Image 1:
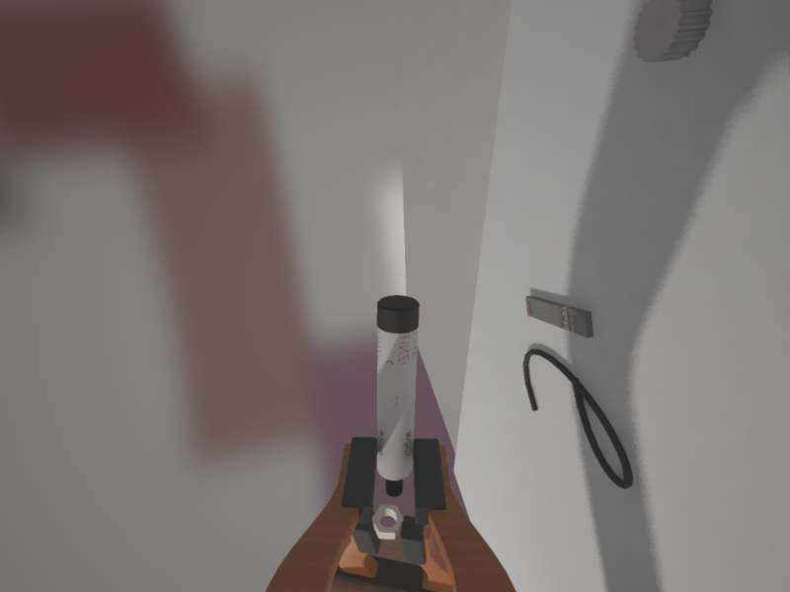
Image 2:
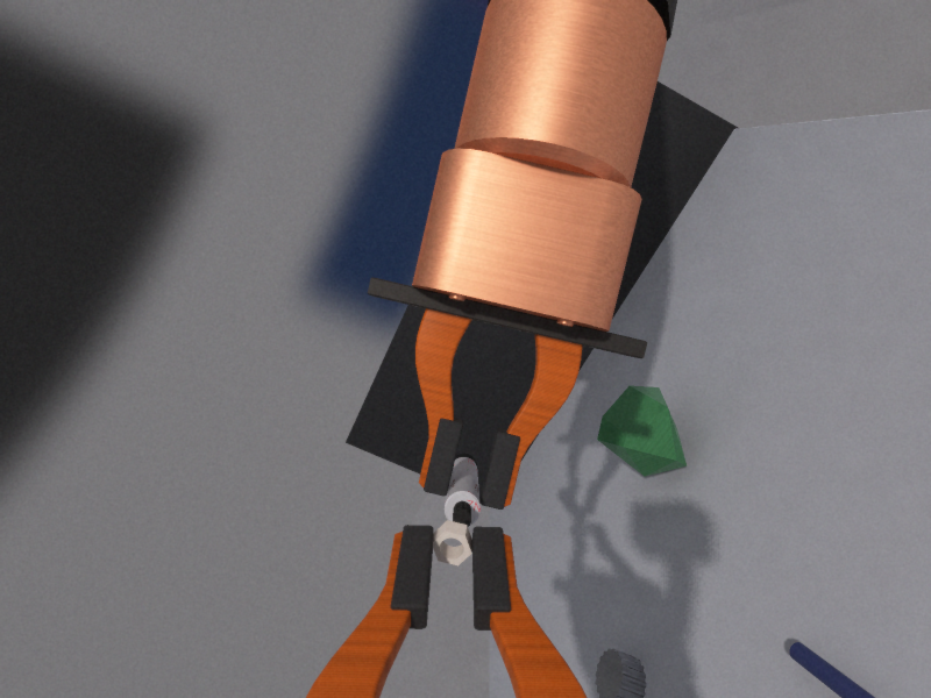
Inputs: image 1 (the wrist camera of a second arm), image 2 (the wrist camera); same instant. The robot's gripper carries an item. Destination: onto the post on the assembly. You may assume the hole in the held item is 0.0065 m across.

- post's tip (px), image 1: (394, 490)
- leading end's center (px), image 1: (387, 518)
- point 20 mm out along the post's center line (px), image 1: (393, 534)
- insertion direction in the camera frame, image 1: [0.02, -0.94, -0.33]
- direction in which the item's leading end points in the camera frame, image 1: [0.03, -0.81, -0.59]
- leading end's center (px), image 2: (453, 536)
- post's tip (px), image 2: (461, 519)
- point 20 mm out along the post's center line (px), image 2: (460, 546)
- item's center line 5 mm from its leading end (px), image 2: (451, 548)
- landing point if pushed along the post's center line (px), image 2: (454, 520)
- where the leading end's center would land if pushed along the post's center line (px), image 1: (388, 489)

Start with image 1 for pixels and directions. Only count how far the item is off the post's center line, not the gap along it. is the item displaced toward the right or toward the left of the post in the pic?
toward the left

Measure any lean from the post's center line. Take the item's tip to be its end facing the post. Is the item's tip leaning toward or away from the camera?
It's leaning toward the camera.

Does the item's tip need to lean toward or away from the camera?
It needs to lean away from the camera.

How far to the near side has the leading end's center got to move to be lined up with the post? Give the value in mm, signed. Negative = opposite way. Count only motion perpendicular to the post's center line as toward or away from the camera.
0.6
